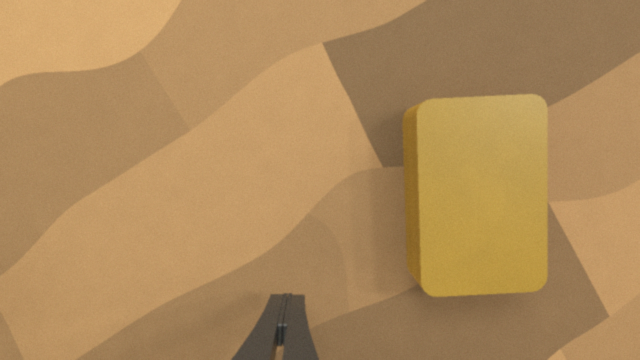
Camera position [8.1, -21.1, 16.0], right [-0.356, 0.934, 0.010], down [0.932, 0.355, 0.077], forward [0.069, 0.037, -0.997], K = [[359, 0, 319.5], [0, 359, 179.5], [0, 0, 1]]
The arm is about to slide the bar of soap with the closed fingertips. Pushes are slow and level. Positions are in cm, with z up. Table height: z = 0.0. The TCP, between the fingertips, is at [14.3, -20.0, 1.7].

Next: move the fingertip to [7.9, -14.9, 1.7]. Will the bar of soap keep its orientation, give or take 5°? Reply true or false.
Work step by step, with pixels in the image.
The push goes from [287, 302] to [462, 201].
In the image, it goes mostly right.
The center of mass is at [470, 194]. Projected to the push's height, it's at [476, 195].
The push's line passes through the center of mass.
Pushing right, through the center of mass, slides it with almost no turn.
Answer: true
